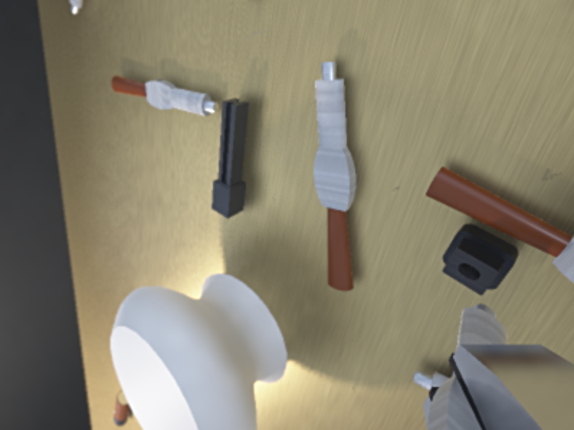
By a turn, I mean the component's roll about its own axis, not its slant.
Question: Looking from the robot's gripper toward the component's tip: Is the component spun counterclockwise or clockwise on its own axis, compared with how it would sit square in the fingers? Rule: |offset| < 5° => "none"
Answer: clockwise

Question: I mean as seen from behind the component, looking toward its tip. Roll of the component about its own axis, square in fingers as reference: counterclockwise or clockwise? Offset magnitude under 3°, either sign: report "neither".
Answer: clockwise

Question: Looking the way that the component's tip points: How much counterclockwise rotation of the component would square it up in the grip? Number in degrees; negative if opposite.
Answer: 20
